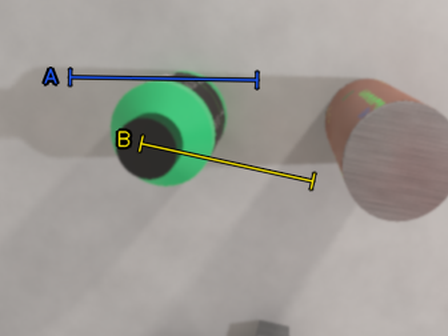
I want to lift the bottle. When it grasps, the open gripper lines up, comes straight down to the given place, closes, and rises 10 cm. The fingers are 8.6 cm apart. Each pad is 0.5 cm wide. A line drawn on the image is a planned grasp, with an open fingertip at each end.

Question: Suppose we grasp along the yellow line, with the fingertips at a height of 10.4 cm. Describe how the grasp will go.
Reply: A finger hits the bottle on the way in.
